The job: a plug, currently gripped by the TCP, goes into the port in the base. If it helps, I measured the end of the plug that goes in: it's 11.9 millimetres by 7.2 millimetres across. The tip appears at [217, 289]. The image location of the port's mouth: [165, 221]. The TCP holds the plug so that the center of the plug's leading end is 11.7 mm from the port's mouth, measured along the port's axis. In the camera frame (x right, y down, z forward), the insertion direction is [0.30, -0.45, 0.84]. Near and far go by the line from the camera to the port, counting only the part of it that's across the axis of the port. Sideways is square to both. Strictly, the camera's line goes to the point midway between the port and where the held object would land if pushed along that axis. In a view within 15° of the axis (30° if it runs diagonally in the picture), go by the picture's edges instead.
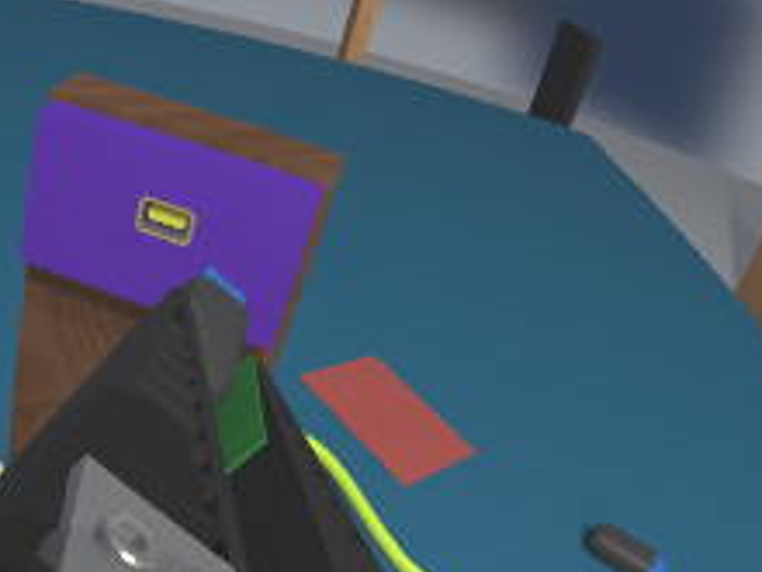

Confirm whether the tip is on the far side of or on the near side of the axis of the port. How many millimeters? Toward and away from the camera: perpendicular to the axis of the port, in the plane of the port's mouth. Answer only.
0.3 mm to the far side
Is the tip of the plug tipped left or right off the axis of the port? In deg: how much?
7° left
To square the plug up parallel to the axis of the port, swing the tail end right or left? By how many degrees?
7° left
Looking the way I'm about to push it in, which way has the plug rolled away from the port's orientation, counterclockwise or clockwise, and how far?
Clockwise, 28°.
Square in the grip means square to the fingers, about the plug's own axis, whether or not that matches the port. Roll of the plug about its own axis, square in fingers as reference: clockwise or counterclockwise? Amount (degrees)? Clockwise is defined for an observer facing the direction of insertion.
3° counterclockwise
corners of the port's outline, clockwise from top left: [144, 199], [192, 215], [185, 242], [139, 226]
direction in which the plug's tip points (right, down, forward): [0.19, -0.49, 0.85]
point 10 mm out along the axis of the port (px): [151, 237]
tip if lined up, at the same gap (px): [149, 240]
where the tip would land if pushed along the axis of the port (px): [230, 267]
